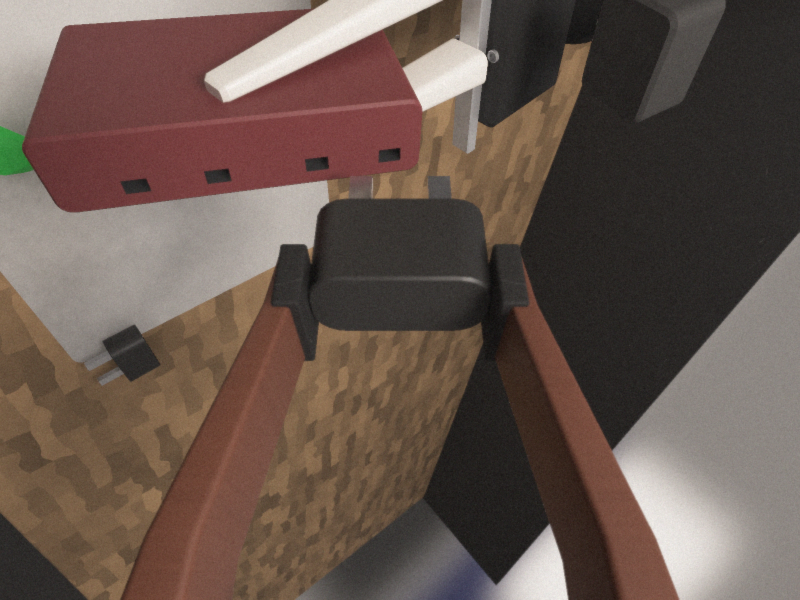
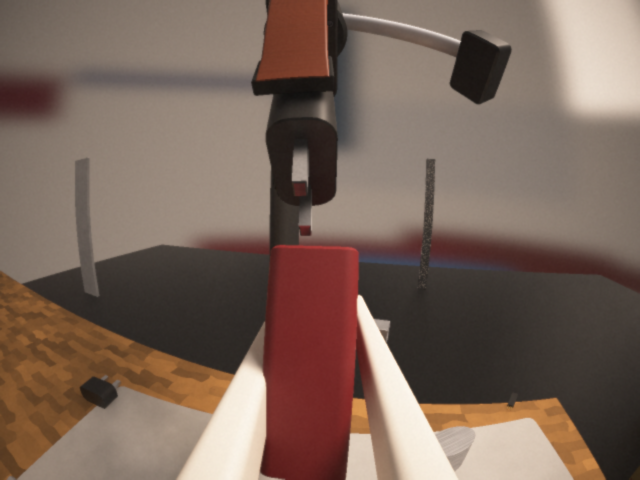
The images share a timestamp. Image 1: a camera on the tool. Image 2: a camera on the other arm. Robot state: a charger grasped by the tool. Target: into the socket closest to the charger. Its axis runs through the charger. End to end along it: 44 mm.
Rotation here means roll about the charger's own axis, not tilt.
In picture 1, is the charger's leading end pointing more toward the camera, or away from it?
away
